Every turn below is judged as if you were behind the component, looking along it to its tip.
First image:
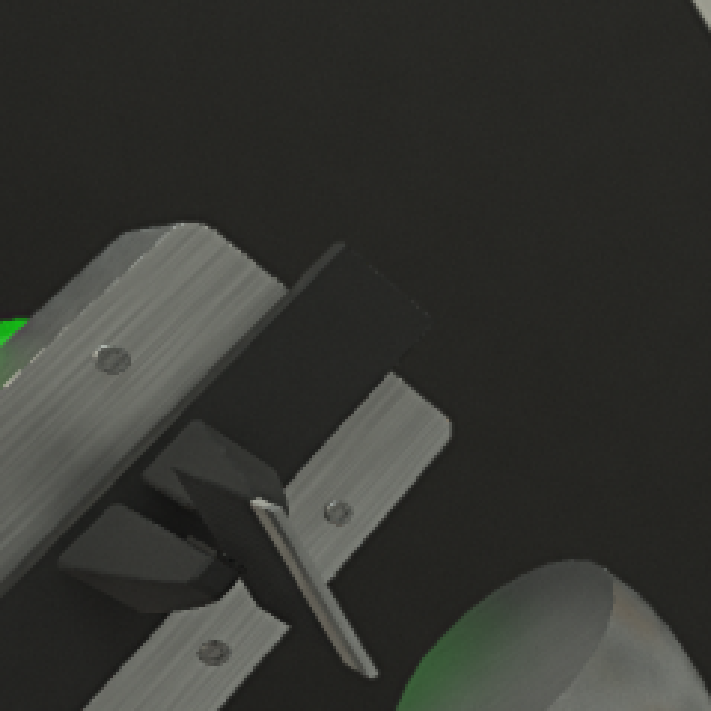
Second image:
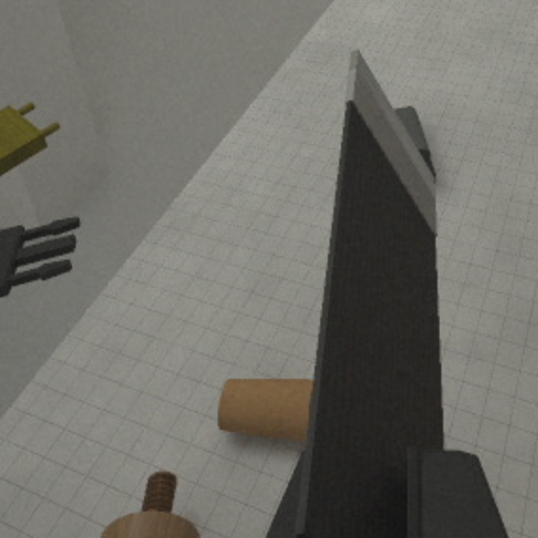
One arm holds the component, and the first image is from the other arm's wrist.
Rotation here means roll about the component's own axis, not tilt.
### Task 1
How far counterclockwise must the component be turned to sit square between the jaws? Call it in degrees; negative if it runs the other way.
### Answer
-26.3

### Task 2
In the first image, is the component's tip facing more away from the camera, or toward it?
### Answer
Toward
